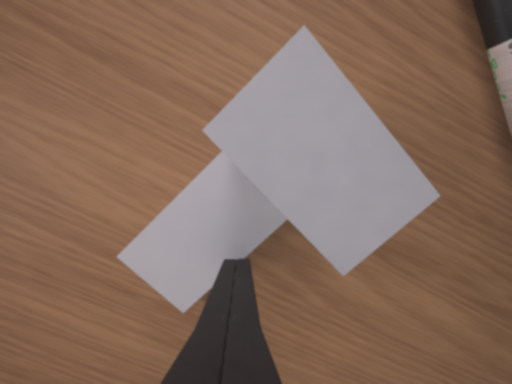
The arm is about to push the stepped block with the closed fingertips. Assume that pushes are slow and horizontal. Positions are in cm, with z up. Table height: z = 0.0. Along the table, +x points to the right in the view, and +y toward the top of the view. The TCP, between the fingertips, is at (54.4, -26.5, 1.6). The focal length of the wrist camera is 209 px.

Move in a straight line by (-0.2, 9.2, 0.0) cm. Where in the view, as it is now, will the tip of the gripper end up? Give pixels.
(229, 88)

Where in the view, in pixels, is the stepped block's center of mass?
(260, 187)

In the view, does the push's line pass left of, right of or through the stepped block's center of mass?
Left of it

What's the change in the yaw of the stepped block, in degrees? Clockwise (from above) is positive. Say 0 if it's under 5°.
20

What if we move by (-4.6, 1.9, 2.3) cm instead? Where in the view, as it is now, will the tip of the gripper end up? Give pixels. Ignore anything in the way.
(123, 256)

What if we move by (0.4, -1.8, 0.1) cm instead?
(244, 298)
